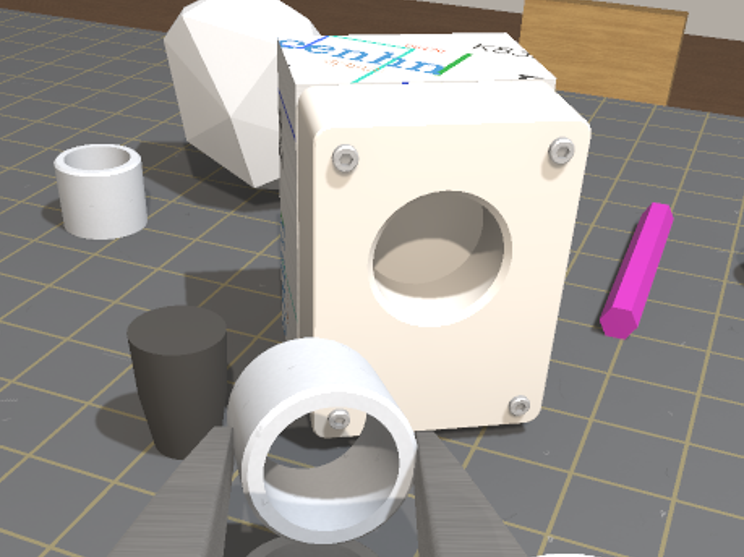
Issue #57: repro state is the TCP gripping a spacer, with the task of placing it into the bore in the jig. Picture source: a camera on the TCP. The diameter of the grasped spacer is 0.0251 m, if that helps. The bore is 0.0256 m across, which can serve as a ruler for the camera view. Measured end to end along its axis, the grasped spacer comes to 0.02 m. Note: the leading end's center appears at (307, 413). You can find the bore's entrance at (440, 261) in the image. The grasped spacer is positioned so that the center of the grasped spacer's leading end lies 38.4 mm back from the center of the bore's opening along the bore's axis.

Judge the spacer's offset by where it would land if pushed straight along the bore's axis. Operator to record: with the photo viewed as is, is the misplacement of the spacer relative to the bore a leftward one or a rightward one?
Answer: Leftward
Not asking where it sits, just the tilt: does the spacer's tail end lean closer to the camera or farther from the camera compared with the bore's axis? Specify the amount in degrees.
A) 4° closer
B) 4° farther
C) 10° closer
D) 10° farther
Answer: C
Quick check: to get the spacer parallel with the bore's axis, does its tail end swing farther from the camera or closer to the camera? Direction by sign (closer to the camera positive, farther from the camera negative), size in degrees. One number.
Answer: -10
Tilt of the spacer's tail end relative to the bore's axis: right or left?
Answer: right
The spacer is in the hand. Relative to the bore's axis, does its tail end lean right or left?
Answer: right
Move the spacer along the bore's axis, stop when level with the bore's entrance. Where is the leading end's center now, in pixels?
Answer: (280, 297)
